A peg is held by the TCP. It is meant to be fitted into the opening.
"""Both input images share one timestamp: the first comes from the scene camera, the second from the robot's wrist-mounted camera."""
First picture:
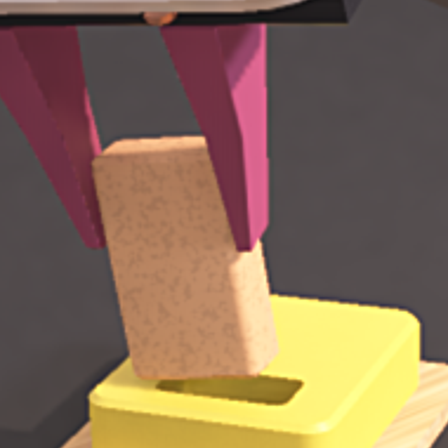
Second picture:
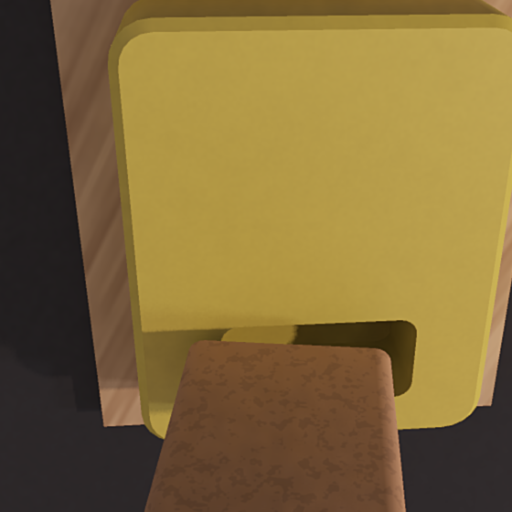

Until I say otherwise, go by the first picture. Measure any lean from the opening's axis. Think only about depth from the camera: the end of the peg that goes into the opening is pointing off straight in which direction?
Toward the camera

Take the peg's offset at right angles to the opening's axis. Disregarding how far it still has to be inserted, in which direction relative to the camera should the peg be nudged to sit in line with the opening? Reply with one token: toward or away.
toward

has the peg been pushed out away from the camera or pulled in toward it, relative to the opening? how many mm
pushed out away from the camera, 1.7 mm
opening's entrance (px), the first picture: (230, 385)
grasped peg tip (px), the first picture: (207, 367)
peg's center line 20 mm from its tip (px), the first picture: (188, 268)
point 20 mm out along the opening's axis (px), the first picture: (227, 285)
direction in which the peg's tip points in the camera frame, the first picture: [0.15, 0.92, 0.35]
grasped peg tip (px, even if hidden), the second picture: (288, 378)
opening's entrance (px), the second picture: (319, 363)
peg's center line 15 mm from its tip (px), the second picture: (282, 459)
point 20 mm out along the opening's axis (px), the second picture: (342, 468)
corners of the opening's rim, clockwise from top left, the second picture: (220, 328), (418, 319), (410, 396), (223, 406)
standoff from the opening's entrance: 3.0 mm
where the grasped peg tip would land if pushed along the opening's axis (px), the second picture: (286, 364)
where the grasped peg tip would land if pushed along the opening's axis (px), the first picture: (208, 382)

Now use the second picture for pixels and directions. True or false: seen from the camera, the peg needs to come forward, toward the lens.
False

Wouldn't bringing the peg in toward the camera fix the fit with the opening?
No
